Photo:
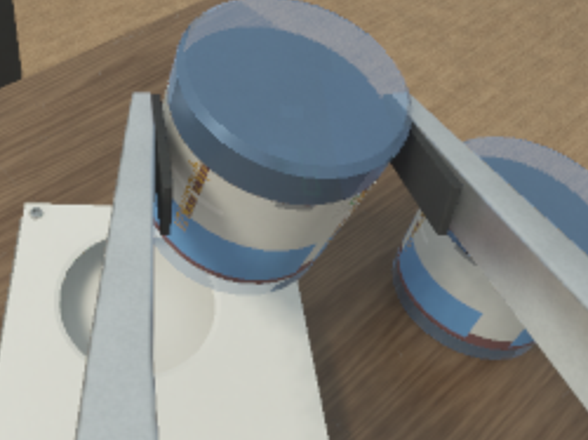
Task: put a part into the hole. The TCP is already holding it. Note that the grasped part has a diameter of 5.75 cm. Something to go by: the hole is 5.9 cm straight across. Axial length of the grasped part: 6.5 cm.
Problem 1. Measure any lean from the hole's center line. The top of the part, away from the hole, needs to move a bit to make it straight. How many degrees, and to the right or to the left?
7° to the left
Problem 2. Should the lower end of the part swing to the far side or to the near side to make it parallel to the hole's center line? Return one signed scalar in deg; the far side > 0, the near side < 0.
-6
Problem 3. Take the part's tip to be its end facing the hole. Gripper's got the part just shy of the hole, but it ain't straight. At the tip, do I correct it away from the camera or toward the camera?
Toward
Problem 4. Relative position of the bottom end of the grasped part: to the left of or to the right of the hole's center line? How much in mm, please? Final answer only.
28.0 mm right
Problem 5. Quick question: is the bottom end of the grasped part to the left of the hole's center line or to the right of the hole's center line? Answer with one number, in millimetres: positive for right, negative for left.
28.0
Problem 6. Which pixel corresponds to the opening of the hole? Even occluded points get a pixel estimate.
(137, 296)
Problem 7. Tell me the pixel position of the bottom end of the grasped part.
(229, 209)
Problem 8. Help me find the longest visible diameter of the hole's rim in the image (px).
156
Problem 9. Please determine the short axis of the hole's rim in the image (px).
141
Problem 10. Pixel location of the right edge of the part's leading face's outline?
(313, 227)
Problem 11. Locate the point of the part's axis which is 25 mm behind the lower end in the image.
(250, 165)
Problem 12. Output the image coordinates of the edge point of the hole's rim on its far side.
(147, 232)
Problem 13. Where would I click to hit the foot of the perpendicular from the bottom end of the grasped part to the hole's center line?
(141, 201)
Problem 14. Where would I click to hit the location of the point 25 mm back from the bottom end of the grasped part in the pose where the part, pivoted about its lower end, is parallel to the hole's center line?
(239, 156)
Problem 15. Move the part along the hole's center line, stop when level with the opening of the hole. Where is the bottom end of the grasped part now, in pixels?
(211, 304)
